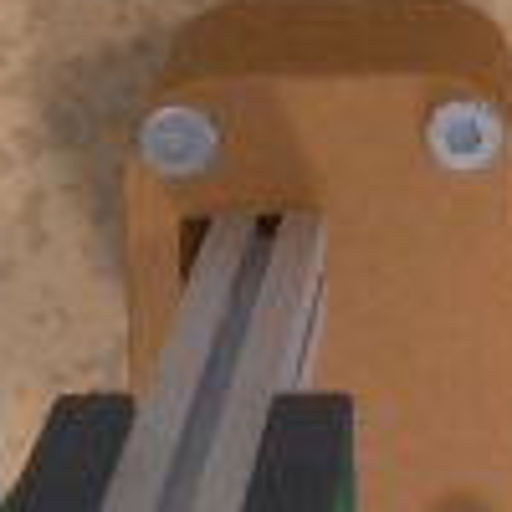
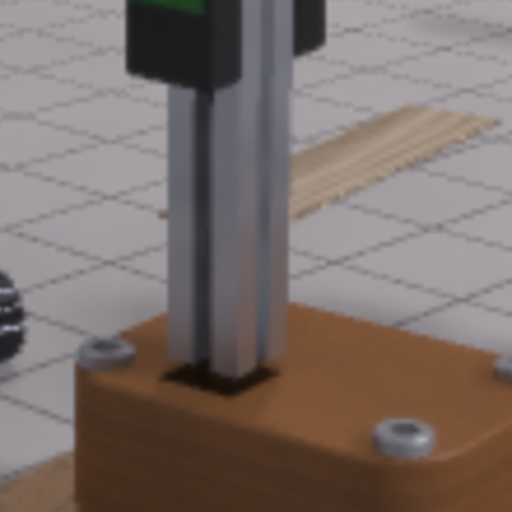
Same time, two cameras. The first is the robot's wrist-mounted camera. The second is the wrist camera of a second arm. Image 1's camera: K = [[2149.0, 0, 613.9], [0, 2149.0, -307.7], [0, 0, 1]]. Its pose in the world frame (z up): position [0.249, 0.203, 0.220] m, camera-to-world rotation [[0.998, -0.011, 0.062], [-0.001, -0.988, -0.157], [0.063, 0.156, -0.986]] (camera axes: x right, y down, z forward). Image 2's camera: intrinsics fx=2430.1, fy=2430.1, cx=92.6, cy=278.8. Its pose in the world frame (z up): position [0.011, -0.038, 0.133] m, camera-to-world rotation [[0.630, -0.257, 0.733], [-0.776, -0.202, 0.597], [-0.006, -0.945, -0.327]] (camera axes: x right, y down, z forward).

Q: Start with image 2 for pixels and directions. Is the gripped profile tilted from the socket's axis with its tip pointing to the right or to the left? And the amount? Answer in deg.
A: 0°
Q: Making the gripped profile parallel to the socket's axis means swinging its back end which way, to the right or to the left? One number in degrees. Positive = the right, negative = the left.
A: 0
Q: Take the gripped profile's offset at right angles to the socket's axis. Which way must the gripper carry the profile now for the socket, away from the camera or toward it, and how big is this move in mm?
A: Toward the camera, 4 mm.
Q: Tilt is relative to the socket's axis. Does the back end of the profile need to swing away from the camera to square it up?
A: Yes
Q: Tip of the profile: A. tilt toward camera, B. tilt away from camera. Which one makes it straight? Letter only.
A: A
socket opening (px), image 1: x=237, y=270
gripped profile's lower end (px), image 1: x=272, y=260
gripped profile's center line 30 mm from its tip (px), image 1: x=219, y=429
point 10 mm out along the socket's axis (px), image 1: x=225, y=317
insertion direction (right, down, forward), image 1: [-0.06, -0.16, 0.99]
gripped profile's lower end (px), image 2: x=227, y=354
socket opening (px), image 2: x=220, y=375
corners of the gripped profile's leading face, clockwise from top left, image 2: x=167, y=357, x=218, y=330, x=286, y=351, x=236, y=378
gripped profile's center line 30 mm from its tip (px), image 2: x=230, y=112
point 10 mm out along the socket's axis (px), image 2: x=221, y=294
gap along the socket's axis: 1 mm
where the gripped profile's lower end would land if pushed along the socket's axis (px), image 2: x=227, y=364
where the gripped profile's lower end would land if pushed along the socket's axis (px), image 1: x=273, y=254
